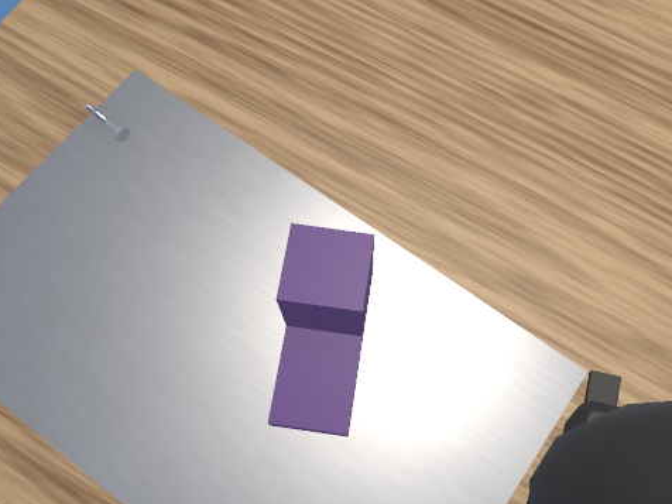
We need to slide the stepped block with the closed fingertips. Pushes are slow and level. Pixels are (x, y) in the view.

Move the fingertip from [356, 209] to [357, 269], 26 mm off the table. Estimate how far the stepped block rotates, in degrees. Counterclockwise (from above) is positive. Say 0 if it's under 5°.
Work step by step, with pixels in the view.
In the view, it goes mostly down.
The center of mass is at [326, 303].
The push's line passes right of the center of mass.
Pushing down, right of the center of mass, turns it clockwise.
Answer: -8
